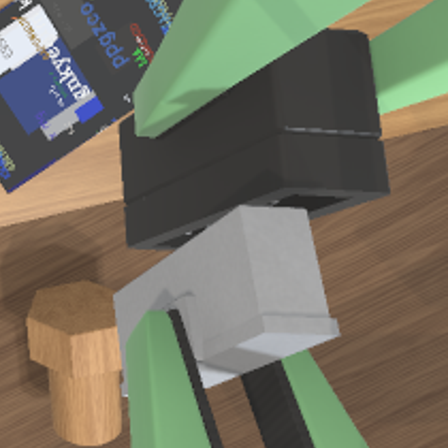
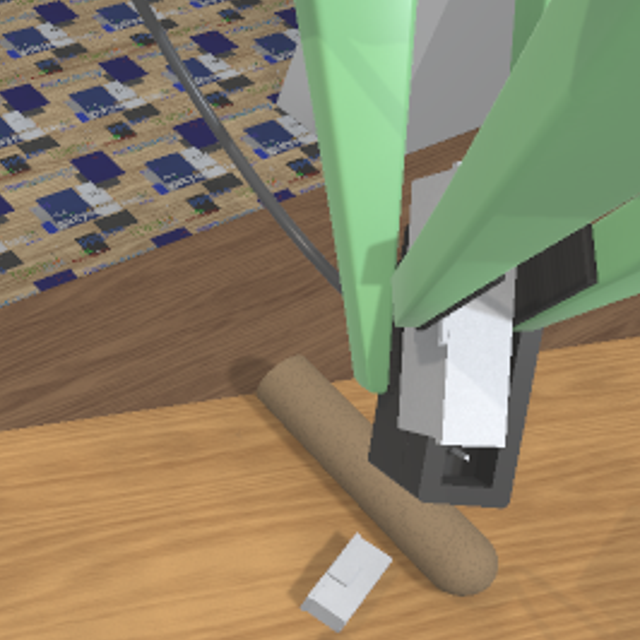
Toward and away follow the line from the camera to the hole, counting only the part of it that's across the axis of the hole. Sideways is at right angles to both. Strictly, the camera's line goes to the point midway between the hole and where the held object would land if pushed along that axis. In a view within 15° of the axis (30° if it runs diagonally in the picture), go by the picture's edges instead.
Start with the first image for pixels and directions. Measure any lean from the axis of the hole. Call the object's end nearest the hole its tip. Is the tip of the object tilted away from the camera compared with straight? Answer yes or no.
yes

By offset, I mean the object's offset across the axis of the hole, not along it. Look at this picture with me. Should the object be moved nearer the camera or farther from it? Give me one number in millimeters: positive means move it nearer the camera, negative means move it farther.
-17.4 mm

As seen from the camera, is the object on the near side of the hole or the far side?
near

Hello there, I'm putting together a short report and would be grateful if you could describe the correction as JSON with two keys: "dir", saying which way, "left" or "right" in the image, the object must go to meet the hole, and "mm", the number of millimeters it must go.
{"dir": "right", "mm": 6.3}

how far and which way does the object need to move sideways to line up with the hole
6.3 mm right

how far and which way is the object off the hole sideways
6.3 mm left

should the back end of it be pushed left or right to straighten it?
left
